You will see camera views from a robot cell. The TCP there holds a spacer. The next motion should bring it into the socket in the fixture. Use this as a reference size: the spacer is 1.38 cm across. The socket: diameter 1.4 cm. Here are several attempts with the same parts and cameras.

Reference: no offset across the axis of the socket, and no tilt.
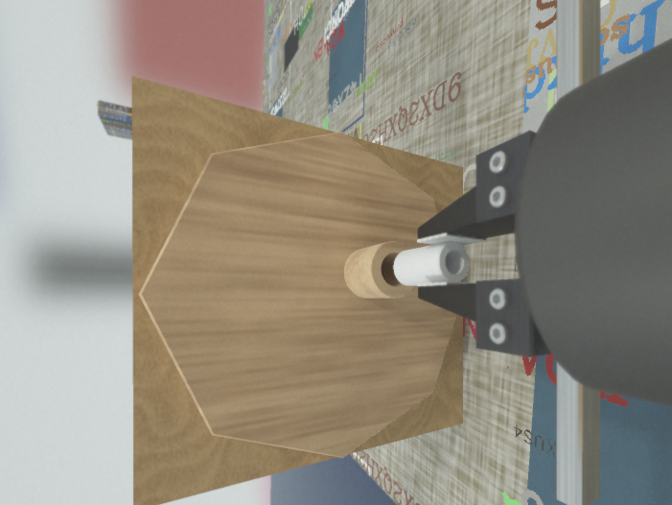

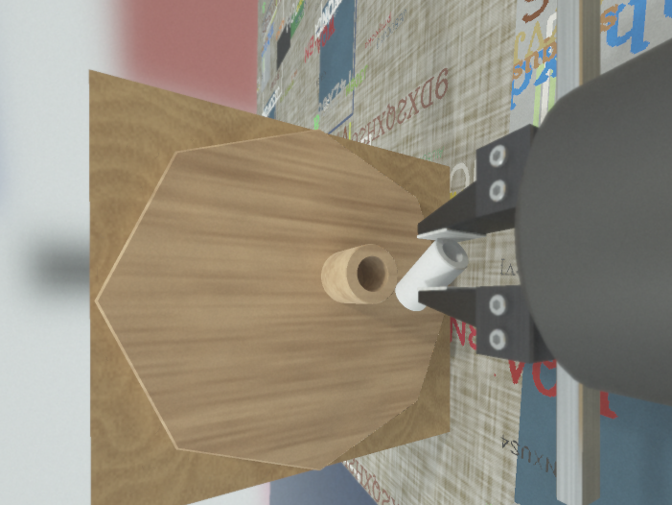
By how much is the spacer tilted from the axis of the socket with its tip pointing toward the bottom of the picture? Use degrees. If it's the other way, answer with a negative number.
+32

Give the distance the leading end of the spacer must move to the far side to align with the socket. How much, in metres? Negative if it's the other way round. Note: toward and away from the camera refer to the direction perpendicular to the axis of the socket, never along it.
-0.010
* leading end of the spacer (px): (411, 295)
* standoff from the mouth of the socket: 0.011 m

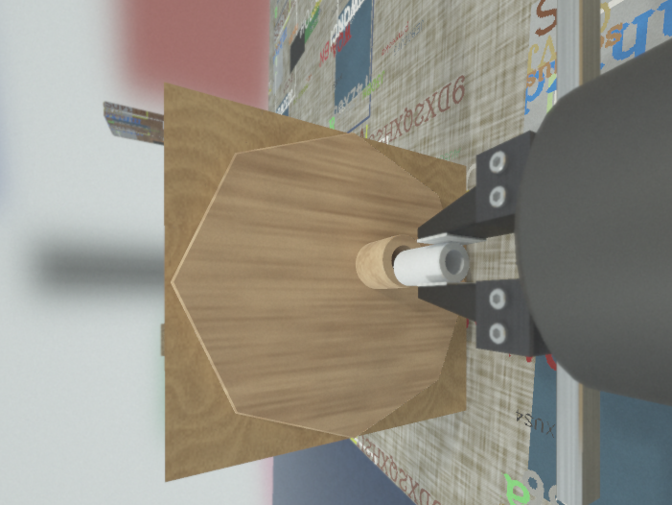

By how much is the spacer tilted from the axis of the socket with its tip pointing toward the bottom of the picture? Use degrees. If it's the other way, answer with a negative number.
0

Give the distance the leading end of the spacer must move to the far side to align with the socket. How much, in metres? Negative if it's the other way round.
+0.009
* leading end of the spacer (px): (408, 268)
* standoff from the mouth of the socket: 0.016 m

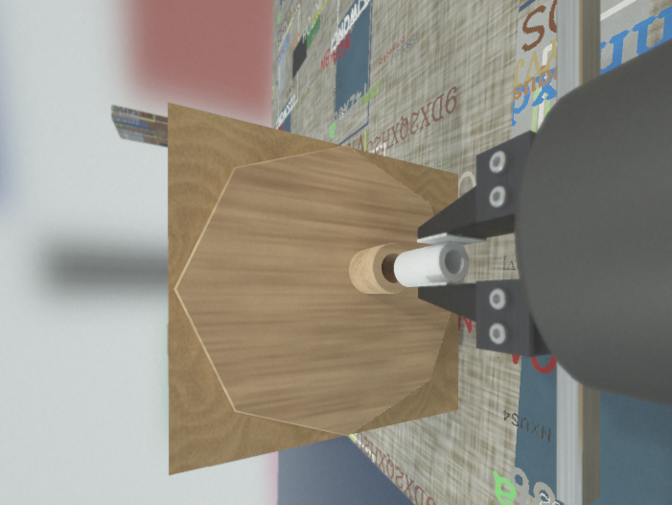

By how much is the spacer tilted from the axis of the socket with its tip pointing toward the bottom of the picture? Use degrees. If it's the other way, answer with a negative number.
+1

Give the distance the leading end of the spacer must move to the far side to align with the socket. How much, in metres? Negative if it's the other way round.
+0.009
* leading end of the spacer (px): (409, 269)
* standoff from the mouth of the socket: 0.026 m

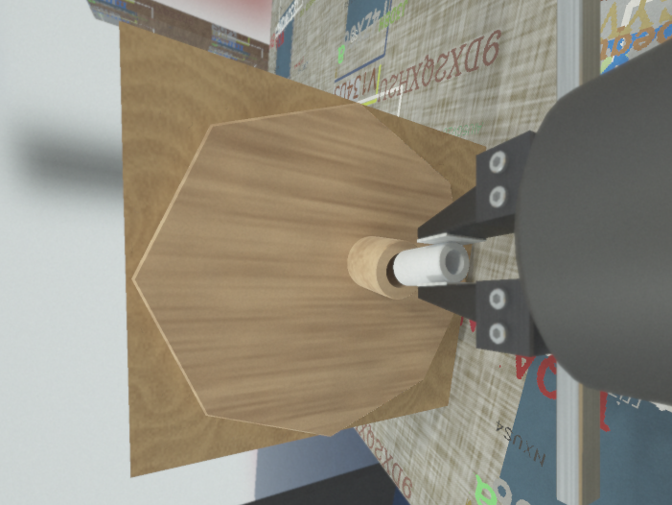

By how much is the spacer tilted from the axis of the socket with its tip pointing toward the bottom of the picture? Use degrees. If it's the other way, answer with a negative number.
+12

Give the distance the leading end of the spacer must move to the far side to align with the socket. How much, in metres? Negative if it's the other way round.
-0.001
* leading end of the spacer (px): (408, 268)
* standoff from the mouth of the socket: 0.003 m

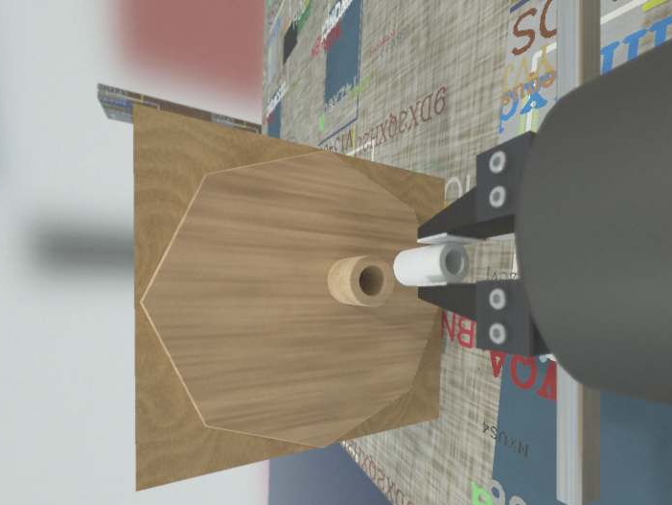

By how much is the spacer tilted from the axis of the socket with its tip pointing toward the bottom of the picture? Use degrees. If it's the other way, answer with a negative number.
+2

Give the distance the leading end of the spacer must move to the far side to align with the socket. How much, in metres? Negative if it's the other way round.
-0.001
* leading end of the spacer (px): (408, 268)
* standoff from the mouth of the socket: 0.027 m

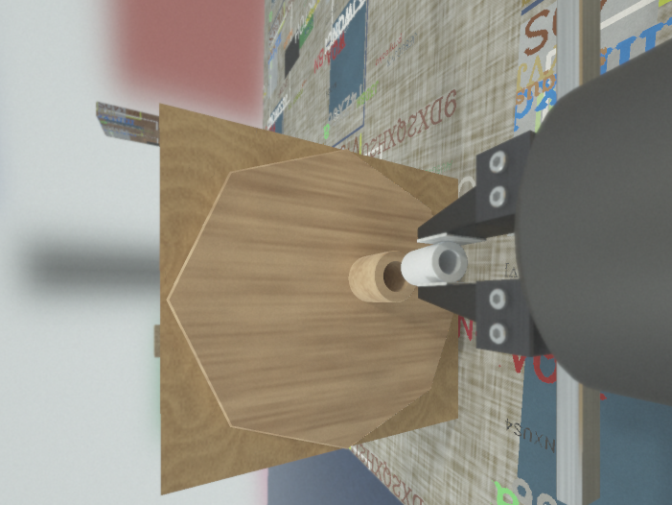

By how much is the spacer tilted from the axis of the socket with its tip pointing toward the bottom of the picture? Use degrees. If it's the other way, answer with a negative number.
+1

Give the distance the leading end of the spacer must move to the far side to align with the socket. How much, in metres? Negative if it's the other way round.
+0.004
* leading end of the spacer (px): (417, 268)
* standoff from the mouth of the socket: 0.022 m

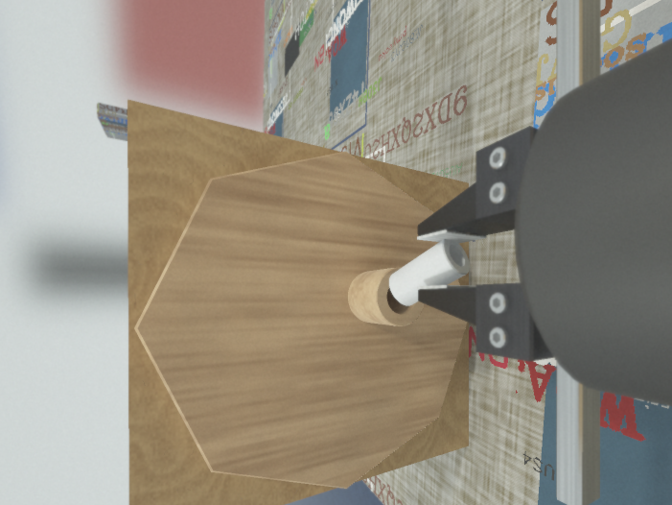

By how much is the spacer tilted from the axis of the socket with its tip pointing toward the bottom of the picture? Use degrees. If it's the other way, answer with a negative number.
+23

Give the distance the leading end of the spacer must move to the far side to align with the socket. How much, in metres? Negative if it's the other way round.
+0.003
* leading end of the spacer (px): (402, 289)
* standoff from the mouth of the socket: 0.005 m
